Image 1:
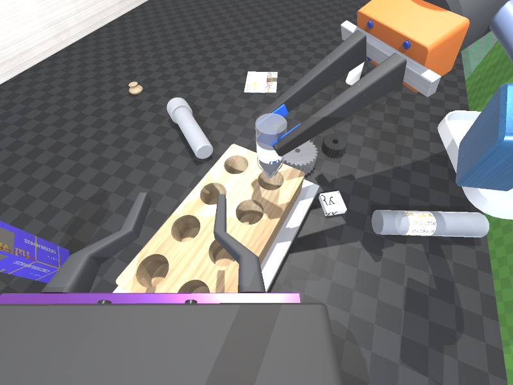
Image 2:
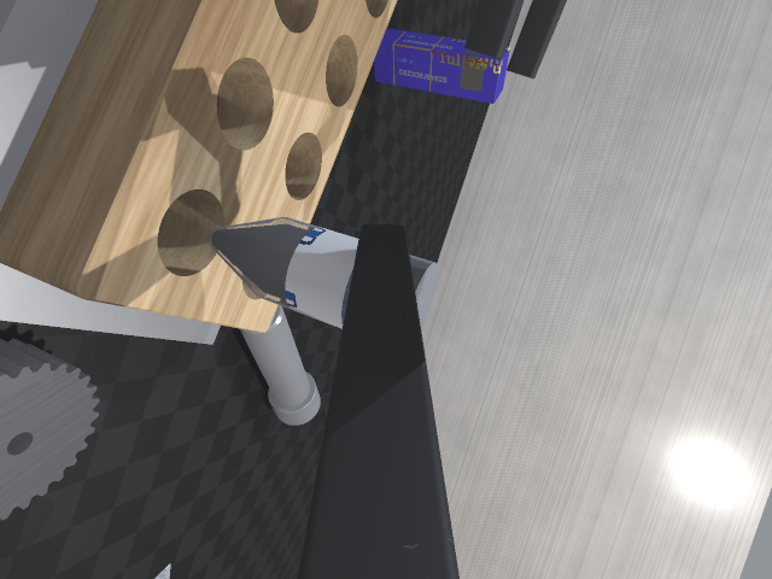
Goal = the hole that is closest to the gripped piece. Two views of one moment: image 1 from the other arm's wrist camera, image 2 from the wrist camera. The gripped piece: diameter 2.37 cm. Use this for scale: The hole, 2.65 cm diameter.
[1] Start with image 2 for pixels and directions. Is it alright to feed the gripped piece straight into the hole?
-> Yes. It's lined up and straight, so push it straight in.
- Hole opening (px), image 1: (270, 179)
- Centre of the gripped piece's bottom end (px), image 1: (269, 175)
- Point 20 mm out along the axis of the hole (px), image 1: (271, 167)
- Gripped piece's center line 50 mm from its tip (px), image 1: (270, 138)
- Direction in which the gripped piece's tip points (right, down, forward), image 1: [0.04, 0.54, 0.84]
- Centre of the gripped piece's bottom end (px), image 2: (215, 237)
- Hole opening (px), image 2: (194, 233)
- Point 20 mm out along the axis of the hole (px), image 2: (249, 252)
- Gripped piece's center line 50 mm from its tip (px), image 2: (368, 289)
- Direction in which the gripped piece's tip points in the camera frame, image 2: [-0.91, -0.31, 0.29]
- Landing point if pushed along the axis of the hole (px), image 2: (196, 231)
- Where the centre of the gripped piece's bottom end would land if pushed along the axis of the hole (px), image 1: (269, 179)
